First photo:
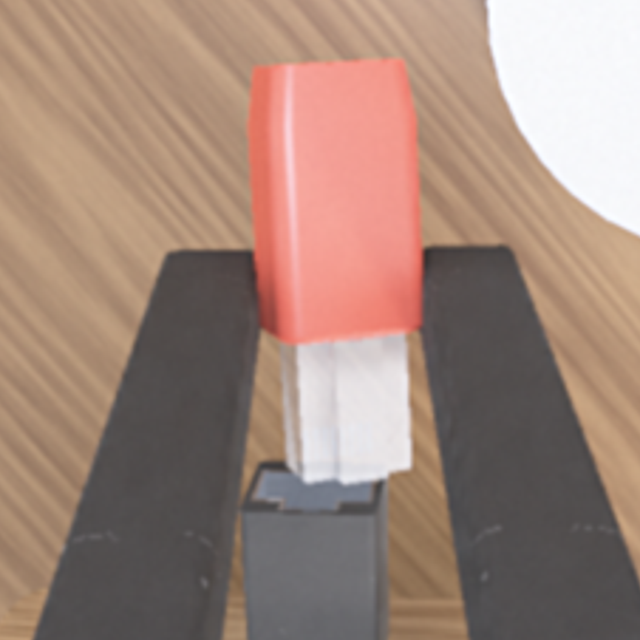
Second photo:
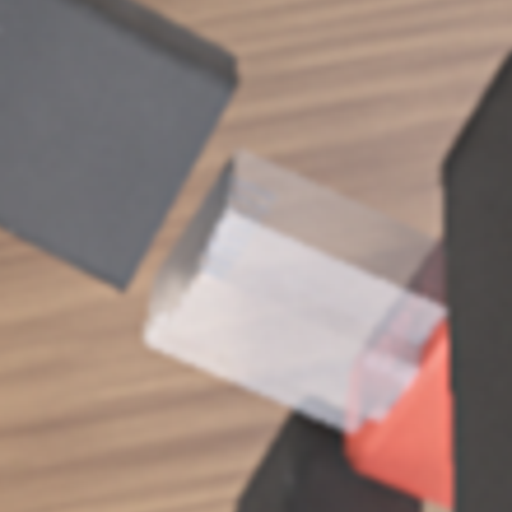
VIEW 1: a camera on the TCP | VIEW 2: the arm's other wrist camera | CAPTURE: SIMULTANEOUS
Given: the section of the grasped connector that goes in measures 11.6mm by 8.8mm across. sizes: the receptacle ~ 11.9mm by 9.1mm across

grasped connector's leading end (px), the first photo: (348, 468)
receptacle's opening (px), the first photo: (315, 486)
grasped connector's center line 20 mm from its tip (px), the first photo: (339, 282)
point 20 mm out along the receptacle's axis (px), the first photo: (309, 308)
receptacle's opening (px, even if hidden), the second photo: (181, 170)
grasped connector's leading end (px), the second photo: (189, 245)
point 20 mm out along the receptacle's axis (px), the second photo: (464, 319)
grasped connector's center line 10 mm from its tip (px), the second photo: (333, 308)
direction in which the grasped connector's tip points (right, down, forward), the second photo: [-0.87, -0.40, -0.29]
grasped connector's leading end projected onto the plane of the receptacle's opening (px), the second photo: (152, 225)
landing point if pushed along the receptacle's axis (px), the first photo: (349, 490)
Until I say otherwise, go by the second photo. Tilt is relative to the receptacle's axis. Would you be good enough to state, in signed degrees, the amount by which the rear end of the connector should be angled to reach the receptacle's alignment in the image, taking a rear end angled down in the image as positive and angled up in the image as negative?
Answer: +3.6°
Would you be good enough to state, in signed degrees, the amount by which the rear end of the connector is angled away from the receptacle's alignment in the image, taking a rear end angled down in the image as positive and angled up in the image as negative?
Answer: -3.6°
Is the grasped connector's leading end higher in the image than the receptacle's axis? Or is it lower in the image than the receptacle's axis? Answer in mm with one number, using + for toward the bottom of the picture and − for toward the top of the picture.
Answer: 3.8
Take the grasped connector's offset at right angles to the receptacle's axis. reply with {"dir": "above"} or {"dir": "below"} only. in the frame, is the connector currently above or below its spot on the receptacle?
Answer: {"dir": "below"}
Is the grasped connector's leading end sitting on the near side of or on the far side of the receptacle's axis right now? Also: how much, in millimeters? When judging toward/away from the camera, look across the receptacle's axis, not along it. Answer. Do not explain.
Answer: 0.2 mm to the near side
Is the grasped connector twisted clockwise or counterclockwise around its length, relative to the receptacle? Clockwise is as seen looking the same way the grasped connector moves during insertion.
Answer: counterclockwise
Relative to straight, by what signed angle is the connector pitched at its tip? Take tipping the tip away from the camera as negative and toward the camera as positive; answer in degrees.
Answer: +6.7°
